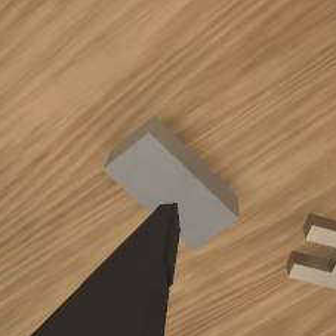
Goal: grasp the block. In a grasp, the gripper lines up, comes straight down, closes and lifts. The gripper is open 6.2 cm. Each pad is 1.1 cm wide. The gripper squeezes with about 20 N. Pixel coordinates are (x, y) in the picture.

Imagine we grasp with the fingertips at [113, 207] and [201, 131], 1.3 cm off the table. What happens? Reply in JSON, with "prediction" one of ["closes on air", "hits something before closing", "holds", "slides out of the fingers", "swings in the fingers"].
{"prediction": "holds"}
